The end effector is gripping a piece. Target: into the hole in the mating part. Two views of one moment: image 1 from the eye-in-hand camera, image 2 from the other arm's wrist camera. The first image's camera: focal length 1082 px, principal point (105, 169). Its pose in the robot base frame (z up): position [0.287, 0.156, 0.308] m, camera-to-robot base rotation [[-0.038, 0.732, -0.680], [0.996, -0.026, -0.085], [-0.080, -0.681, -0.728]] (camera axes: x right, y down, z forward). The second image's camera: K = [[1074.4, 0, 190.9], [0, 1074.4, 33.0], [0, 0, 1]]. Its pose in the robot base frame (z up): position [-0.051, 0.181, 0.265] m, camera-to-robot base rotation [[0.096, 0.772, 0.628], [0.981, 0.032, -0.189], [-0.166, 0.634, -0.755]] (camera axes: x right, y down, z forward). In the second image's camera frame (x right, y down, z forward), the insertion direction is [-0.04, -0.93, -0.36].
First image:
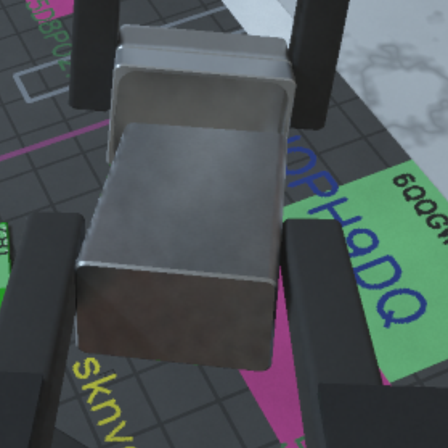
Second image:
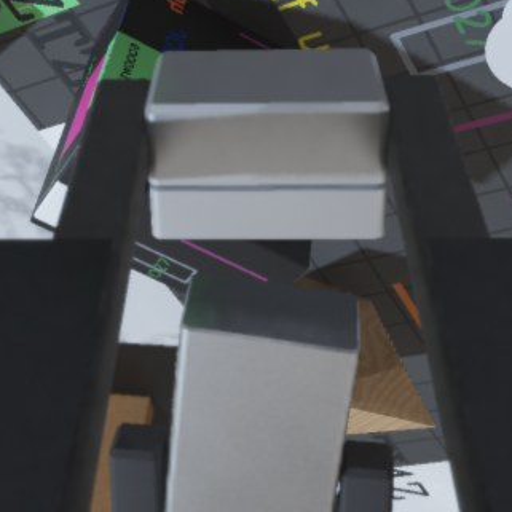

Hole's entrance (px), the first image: (199, 124)
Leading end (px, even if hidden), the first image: (203, 167)
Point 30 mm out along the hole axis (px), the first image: (201, 187)
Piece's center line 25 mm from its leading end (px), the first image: (191, 227)
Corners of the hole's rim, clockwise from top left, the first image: (118, 69), (291, 84), (275, 177), (111, 162)
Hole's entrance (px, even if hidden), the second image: (267, 202)
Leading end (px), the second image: (272, 309)
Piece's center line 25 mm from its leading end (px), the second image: (259, 409)
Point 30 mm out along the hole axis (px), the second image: (269, 332)
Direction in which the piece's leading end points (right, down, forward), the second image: [0.07, -0.93, -0.37]
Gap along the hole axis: 23.6 mm
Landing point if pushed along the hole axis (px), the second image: (270, 205)
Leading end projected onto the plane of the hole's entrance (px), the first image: (202, 119)
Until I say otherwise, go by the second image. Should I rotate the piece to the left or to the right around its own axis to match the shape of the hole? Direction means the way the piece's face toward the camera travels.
Right
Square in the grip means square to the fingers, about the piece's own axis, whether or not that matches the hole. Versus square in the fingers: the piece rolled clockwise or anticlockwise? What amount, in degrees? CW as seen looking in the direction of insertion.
Clockwise, 1°
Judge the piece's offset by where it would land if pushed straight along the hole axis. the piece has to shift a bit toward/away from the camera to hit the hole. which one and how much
away, 1.3 mm
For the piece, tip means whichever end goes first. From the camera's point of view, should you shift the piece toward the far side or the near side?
The far side
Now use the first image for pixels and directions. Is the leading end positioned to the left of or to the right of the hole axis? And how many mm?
Right, 0.7 mm
